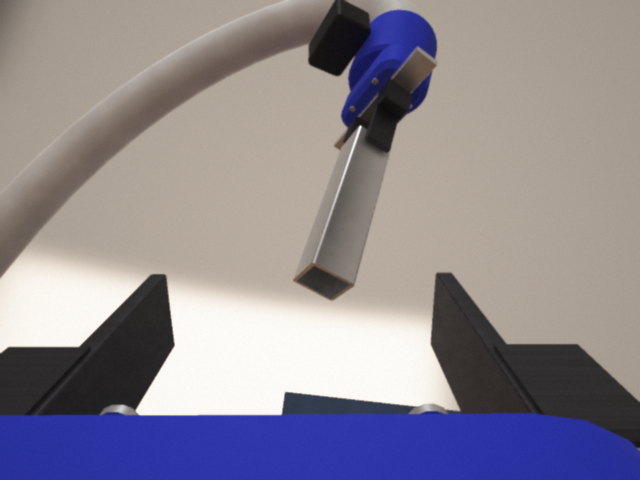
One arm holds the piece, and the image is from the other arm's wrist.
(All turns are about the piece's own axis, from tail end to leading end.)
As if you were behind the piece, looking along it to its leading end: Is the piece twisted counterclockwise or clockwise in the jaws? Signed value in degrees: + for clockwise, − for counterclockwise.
2

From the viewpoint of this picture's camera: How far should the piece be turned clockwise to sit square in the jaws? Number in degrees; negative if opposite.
2

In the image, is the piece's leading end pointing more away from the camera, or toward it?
toward
